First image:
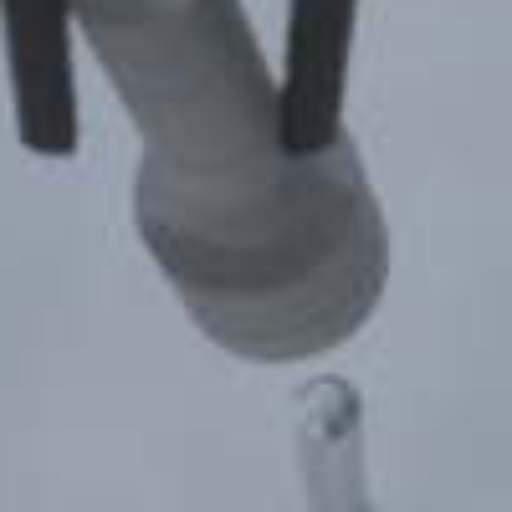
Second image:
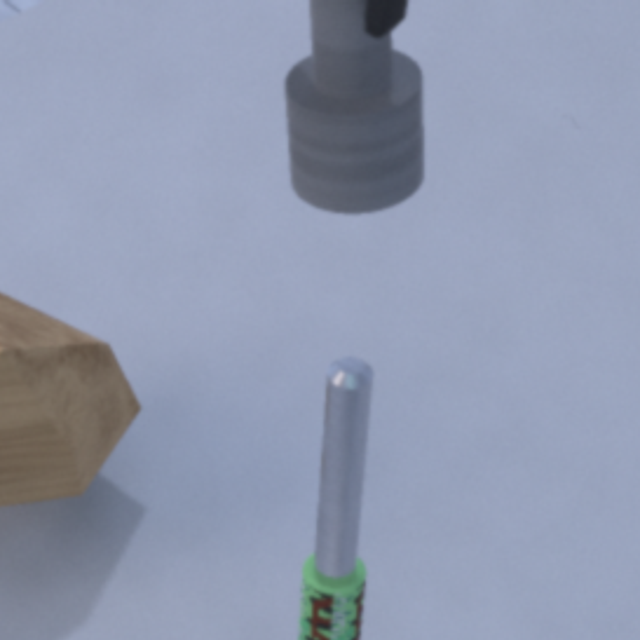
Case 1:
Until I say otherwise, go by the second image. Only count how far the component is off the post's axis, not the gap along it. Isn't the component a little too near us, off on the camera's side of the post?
No

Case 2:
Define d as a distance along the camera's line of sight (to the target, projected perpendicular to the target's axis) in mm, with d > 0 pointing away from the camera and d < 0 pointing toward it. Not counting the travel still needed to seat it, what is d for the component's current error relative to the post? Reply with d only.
2

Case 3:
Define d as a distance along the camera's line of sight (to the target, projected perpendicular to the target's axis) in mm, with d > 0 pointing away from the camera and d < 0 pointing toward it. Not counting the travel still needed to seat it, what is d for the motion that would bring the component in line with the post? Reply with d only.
-2

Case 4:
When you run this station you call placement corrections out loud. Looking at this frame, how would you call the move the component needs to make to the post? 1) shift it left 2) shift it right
2

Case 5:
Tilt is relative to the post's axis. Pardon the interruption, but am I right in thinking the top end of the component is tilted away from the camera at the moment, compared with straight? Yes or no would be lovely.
Yes

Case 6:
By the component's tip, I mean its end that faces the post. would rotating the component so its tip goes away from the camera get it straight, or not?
yes

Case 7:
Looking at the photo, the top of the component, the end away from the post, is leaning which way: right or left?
left

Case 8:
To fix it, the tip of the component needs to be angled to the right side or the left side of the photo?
It needs to be angled to the left side.

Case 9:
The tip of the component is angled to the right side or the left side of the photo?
It is angled to the right side.
